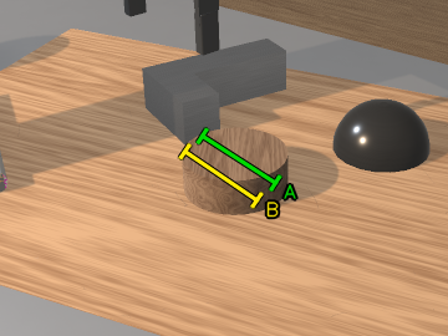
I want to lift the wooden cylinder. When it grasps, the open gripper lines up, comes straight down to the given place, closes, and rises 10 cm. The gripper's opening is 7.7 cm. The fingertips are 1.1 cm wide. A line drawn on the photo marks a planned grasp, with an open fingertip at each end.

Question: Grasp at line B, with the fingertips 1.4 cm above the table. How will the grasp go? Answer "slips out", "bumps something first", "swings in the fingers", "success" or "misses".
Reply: success
